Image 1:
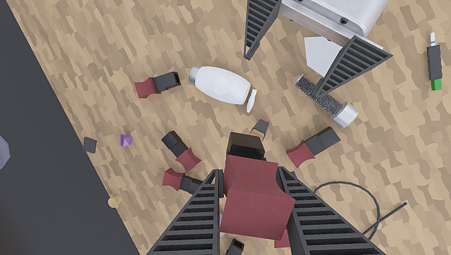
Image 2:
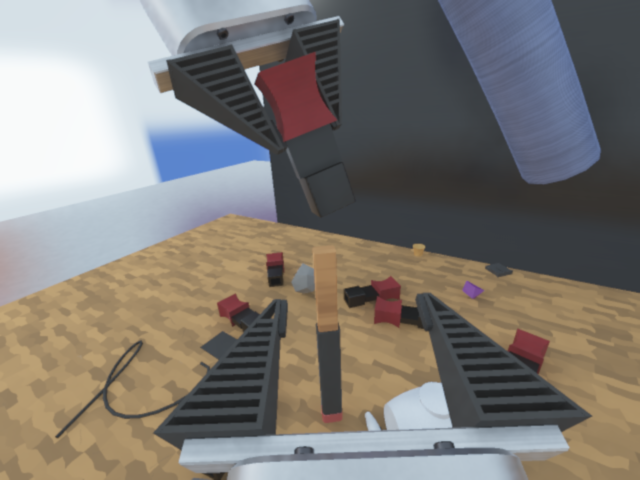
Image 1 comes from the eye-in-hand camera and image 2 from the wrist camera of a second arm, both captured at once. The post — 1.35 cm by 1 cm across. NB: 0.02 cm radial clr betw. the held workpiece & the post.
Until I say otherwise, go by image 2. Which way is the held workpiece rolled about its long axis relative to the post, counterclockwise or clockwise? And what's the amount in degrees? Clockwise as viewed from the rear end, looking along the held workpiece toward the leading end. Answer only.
Counterclockwise, 12°
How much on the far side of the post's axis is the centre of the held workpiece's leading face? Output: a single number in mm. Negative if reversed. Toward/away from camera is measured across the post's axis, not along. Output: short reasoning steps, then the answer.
Image 2: leading end at x=333, y=206, post at x=324, y=249
Image 1: leading end at x=242, y=145, post at x=250, y=148
Let g be the gap along the axis, d the offset away from image 2's camera, and s the offset to the right in image 2
s ≈ 6.2 mm
In image 2 it looks 22.6 mm out along the axis: 0.89 g + 0.45 d - 0.01 s = 22.6
In image 1 it looks 0.7 mm out along the axis: 0.28 g + 0.96 d - 0.09 s = 0.7
Solving: g = 29.1 mm, d = -7.2 mm
=> -7.2
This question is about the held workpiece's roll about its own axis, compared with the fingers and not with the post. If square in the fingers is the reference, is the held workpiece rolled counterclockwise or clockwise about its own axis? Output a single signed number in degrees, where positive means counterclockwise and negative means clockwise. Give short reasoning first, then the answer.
Across its leading end, its midline runs from x=315, y=214 to x=350, y=199
Square in the fingers, that would run from x=317, y=215 to x=348, y=198
So it's rolled about 14° clockwise
=> -14
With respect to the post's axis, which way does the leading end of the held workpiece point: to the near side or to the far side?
Near side
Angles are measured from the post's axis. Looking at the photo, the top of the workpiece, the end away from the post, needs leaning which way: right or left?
right
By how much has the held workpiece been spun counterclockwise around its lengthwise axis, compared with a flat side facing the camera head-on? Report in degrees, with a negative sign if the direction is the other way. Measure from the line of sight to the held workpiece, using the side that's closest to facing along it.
15
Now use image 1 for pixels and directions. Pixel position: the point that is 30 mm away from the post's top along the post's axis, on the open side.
x=244, y=158
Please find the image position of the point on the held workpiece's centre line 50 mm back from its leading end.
x=250, y=188
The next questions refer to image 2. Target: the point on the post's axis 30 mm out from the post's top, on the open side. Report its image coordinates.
x=321, y=201
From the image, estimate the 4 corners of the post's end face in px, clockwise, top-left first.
x=312, y=247, x=333, y=245, x=336, y=252, x=313, y=254
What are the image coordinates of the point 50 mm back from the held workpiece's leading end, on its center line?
x=298, y=110
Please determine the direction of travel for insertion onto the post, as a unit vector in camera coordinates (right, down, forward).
[0.05, 0.91, 0.42]
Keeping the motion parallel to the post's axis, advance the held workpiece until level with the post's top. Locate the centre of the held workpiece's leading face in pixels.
x=334, y=254
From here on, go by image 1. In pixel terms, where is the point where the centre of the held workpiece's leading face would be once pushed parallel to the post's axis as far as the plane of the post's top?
x=248, y=137
